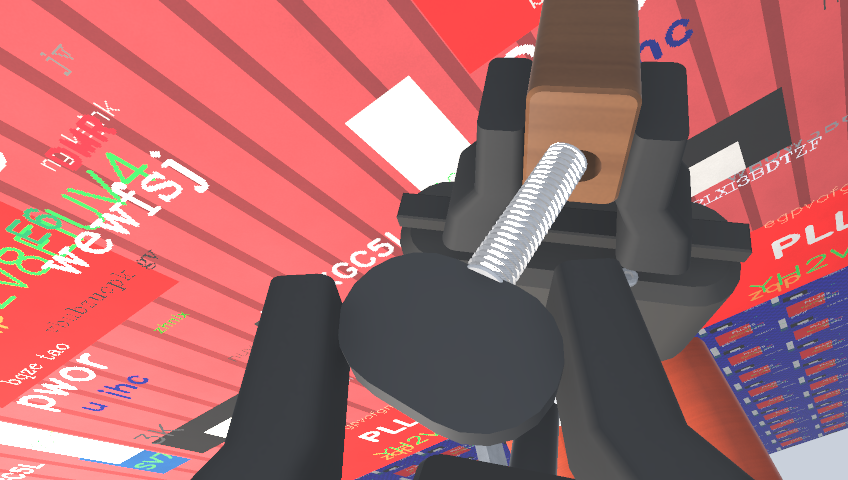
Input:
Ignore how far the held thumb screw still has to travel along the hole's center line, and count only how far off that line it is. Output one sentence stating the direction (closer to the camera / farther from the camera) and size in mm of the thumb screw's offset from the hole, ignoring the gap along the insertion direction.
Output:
The thumb screw is 5.1 mm closer to the camera.
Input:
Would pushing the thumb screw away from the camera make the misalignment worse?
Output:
No
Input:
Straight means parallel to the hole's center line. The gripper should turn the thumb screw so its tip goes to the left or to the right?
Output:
So the tip goes to the left.
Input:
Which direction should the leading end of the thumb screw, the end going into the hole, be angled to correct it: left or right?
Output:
left
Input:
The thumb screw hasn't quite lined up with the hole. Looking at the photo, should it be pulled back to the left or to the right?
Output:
It should be pulled back to the right.
